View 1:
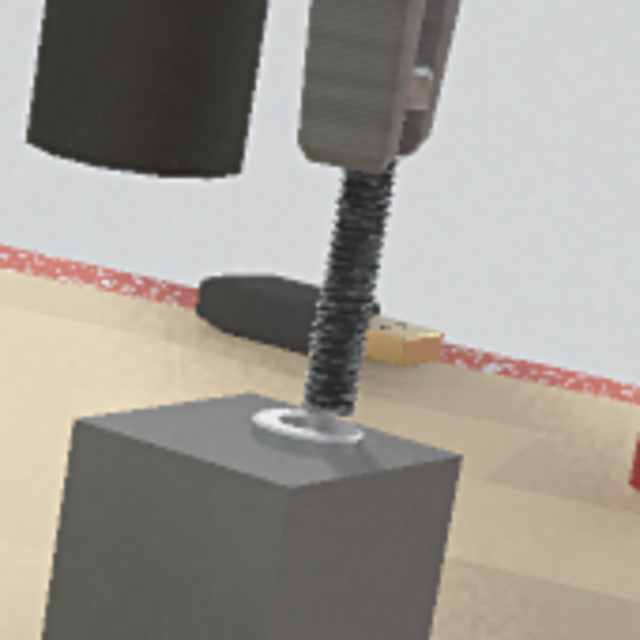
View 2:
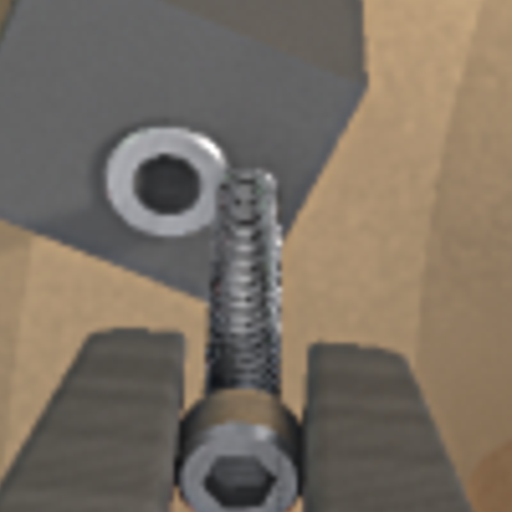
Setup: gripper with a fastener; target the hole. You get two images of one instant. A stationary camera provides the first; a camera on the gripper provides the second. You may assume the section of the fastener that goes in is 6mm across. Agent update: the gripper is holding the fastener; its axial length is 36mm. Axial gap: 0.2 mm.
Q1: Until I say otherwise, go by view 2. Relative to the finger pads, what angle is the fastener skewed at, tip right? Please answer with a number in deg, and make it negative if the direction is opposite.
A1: -1
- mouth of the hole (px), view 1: (308, 423)
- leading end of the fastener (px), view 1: (327, 409)
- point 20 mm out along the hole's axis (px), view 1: (340, 231)
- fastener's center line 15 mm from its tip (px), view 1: (352, 268)
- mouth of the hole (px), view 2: (167, 185)
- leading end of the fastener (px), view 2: (247, 194)
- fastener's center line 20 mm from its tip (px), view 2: (243, 333)
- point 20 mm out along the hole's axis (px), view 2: (147, 322)
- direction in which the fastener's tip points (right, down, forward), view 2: [0.03, -0.37, 0.93]
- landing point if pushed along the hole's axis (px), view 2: (247, 192)
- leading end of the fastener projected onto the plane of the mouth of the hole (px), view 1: (327, 411)
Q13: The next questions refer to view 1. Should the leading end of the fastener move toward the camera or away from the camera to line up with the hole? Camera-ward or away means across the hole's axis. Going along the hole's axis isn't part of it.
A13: toward
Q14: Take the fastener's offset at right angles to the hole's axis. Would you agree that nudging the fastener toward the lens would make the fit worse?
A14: No
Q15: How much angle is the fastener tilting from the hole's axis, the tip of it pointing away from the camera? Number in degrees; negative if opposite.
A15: -1
